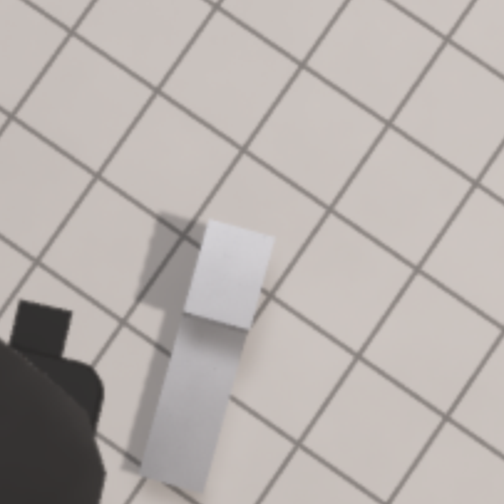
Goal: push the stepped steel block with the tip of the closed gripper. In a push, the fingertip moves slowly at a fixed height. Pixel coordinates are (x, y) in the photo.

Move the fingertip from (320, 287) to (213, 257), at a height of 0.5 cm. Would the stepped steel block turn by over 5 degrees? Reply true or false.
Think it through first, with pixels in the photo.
In the photo, it goes mostly left.
The center of mass is at (213, 328).
The push's line passes above the center of mass.
Pushing left, above the center of mass, turns it counterclockwise.
Answer: true
